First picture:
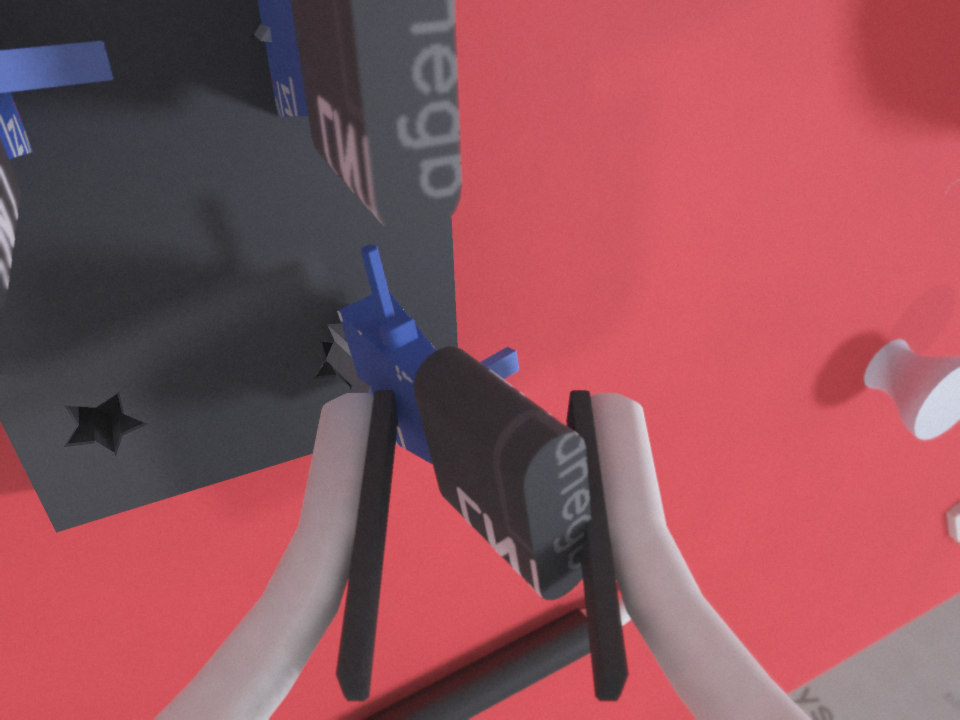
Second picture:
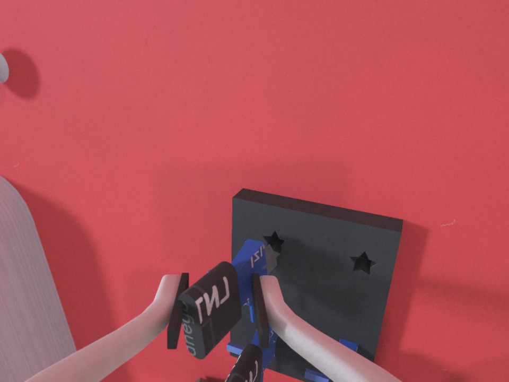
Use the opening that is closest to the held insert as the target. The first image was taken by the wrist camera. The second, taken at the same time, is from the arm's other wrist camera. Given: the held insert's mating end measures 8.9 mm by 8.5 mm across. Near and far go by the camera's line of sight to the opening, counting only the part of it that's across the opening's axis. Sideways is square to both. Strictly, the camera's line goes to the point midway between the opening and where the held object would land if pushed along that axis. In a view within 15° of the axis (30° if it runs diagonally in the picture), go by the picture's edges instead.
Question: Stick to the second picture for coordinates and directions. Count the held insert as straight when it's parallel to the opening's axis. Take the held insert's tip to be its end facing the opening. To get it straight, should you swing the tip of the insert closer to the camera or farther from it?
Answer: farther

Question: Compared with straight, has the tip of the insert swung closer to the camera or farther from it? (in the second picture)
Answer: closer

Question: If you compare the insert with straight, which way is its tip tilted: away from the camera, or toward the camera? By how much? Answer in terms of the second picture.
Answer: Toward the camera, 5.7 degrees

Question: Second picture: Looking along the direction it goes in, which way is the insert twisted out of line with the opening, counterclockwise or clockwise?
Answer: It's twisted 7.5° counterclockwise out of line.

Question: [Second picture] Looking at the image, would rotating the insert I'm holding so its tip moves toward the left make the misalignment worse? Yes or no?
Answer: No

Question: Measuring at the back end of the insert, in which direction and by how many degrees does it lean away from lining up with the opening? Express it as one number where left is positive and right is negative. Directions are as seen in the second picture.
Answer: +8.8°

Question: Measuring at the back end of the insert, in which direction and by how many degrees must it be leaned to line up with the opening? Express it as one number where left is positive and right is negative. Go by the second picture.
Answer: -8.8°

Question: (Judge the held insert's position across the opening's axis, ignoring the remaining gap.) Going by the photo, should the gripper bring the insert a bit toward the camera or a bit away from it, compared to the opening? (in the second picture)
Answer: A bit toward the camera, 4.5 mm.

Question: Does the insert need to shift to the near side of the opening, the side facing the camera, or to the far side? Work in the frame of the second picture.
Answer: near

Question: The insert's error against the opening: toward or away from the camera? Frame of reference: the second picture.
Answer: Away
